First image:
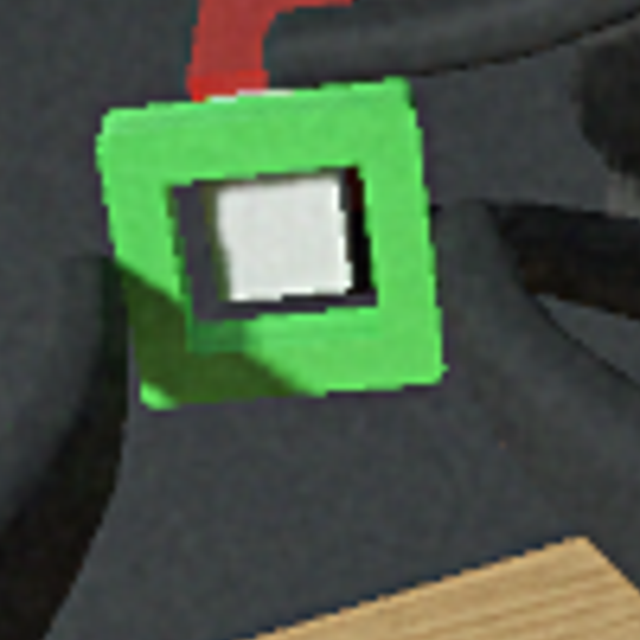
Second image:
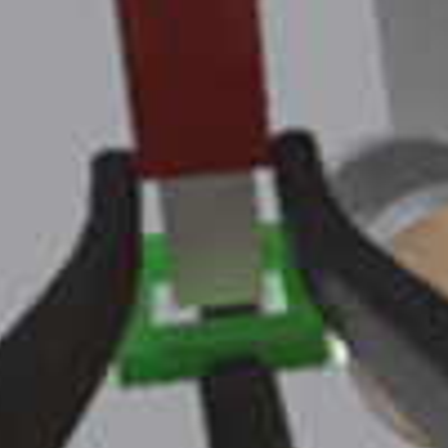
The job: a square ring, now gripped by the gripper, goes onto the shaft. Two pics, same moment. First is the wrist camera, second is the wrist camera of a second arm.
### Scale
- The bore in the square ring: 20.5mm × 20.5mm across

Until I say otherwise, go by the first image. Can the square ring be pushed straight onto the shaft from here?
Yes. It's lined up and straight, so guide it straight on.
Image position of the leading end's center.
(275, 232)
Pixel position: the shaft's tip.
(276, 236)
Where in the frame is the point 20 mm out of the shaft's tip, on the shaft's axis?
(271, 330)
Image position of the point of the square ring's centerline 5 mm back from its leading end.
(274, 254)
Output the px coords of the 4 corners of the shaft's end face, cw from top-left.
(199, 183), (335, 169), (350, 289), (218, 301)
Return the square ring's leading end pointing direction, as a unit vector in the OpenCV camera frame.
[0.07, -0.41, 0.91]
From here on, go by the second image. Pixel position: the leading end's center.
(213, 280)
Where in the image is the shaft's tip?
(217, 278)
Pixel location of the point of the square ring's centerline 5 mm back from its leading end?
(216, 306)
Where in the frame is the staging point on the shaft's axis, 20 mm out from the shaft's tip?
(228, 380)
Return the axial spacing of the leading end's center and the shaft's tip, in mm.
0.2 mm
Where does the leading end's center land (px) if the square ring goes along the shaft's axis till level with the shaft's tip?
(213, 279)
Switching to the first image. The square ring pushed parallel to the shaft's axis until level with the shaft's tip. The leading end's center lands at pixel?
(275, 231)
